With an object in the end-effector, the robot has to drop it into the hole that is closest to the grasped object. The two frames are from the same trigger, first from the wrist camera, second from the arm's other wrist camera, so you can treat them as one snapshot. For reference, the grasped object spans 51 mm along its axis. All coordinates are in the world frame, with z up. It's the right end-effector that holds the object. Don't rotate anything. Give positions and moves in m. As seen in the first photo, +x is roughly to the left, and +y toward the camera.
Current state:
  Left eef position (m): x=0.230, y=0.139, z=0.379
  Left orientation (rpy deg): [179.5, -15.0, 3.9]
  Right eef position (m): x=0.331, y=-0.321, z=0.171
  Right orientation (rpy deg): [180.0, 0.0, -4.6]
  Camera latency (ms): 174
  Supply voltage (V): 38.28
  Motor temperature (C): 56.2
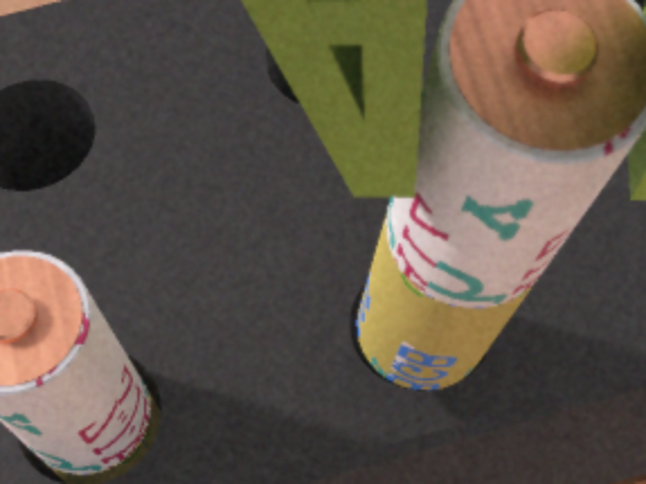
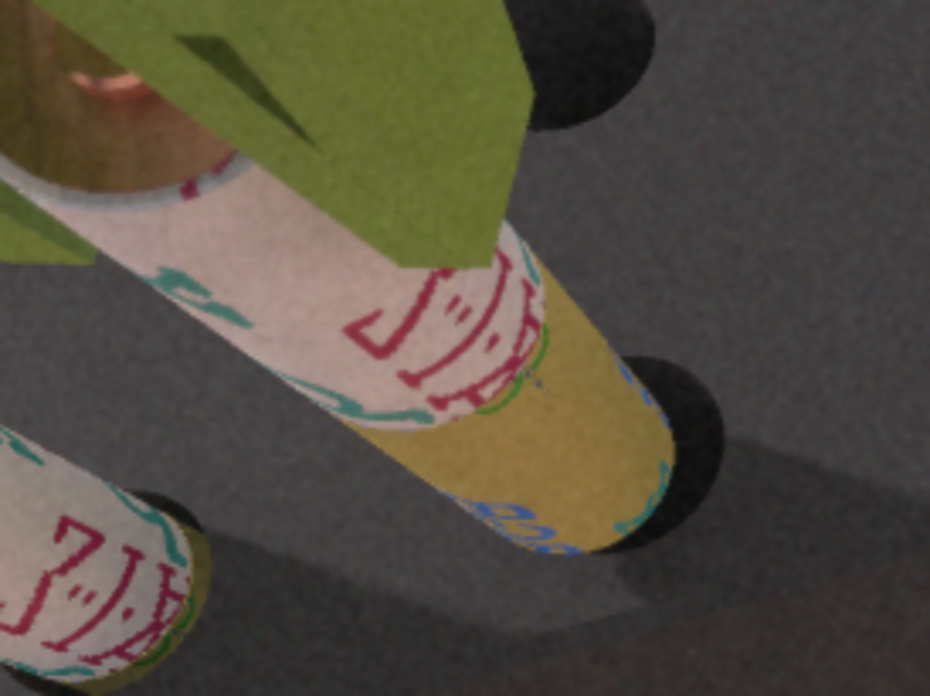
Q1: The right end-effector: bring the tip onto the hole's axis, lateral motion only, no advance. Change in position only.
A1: x=0.000, y=-0.003, z=0.000

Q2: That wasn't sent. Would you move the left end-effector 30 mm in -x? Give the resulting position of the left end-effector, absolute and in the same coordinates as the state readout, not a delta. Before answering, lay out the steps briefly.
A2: Now at x=0.230, y=0.139, z=0.379
Move by x=-0.030, y=0.000, z=0.000
x: 0.230 - 0.030 = 0.200
y: 0.139 + 0.000 = 0.139
z: 0.379 + 0.000 = 0.379
Answer: x=0.200, y=0.139, z=0.379
